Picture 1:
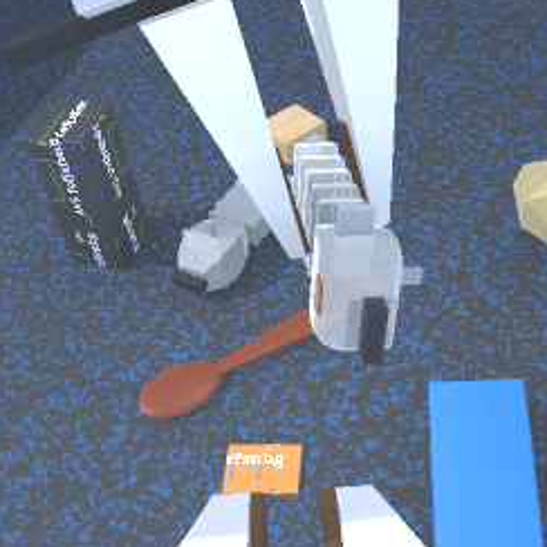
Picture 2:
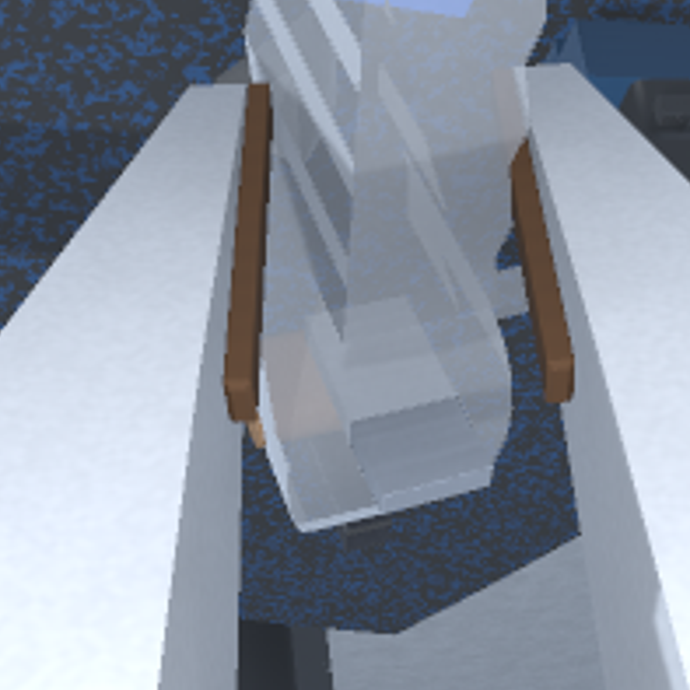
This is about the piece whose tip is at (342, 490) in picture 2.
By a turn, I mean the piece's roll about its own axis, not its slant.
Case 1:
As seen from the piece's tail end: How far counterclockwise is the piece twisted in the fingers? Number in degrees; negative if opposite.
17
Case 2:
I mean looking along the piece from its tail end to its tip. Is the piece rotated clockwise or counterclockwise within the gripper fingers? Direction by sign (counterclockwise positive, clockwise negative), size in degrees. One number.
17
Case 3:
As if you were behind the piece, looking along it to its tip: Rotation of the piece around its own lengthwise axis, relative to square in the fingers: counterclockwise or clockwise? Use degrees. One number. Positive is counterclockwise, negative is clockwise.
17
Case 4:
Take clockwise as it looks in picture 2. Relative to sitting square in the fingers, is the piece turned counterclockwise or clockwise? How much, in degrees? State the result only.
Counterclockwise, 17°
